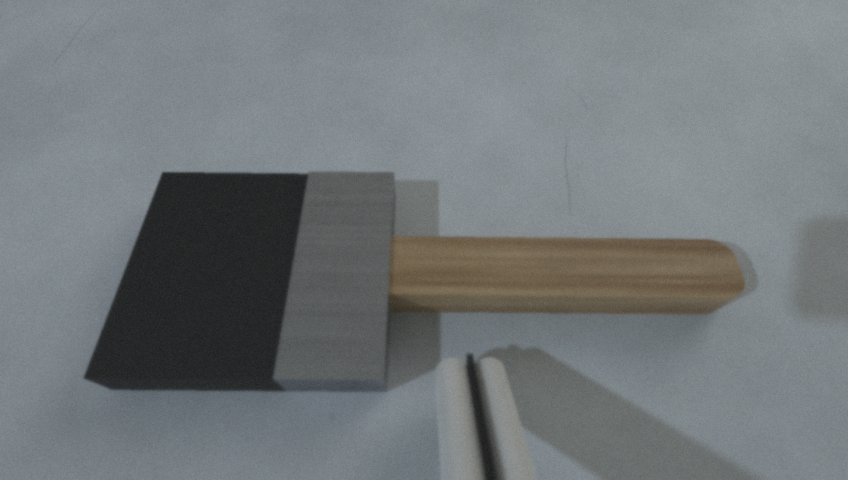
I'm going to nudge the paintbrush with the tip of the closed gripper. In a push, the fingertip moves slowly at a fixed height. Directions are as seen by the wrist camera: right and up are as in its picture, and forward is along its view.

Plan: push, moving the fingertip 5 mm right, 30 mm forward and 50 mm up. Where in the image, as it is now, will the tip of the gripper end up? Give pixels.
[475, 186]

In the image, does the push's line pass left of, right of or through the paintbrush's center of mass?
Right of it

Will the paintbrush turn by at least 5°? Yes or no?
Yes
